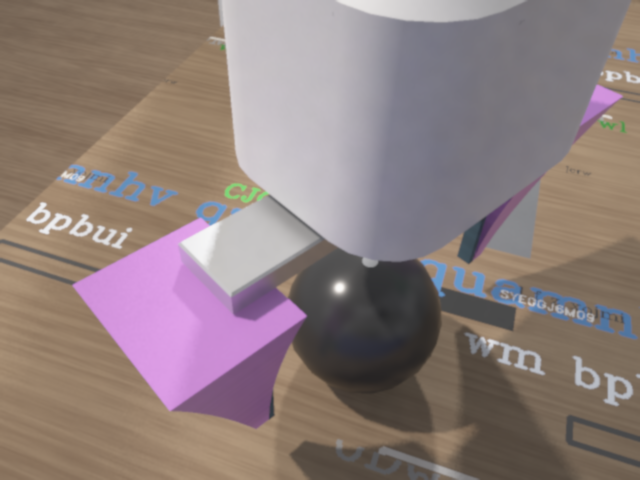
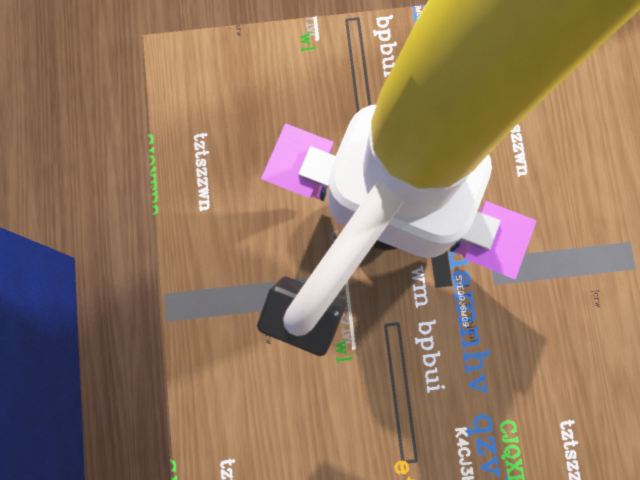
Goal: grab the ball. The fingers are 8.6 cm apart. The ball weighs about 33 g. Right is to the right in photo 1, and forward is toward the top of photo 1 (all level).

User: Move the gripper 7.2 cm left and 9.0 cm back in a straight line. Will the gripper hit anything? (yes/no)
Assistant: yes
